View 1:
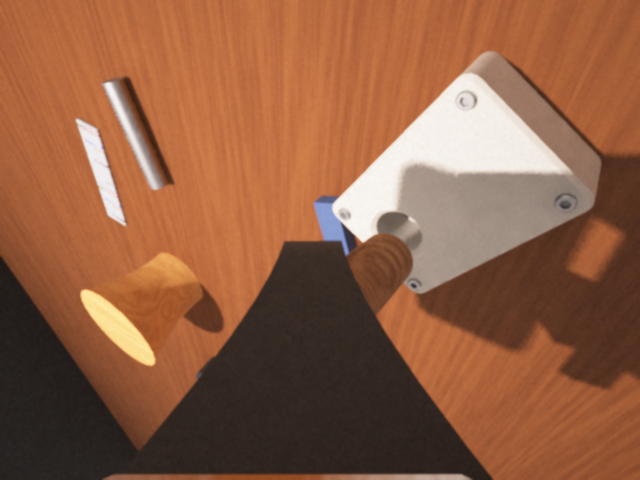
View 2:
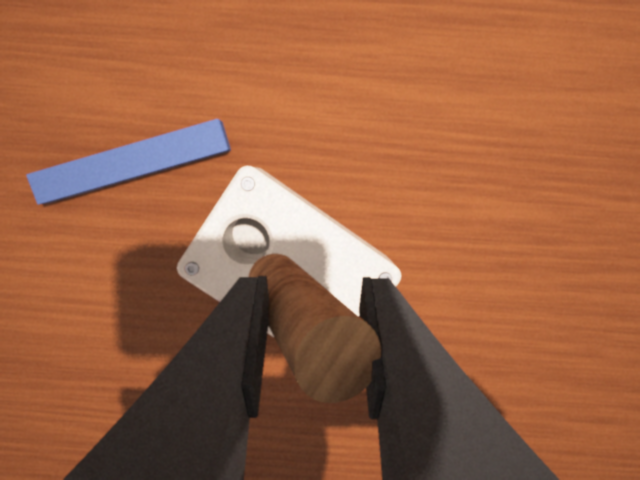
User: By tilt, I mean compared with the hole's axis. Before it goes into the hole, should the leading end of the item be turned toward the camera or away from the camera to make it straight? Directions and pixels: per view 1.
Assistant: toward
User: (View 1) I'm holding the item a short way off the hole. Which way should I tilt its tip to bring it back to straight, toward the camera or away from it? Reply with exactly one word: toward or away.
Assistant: toward
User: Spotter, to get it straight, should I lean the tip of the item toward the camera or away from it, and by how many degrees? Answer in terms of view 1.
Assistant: Toward the camera, 16.2°
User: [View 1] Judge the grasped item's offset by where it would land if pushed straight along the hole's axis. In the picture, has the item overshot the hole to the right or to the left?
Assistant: It has overshot to the right.
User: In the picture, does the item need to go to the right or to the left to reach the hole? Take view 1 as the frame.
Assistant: It needs to go to the left.
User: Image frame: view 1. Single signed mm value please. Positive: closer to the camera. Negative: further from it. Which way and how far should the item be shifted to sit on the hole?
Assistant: -14.6
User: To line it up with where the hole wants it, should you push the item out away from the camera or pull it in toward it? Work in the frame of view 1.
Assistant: Push out
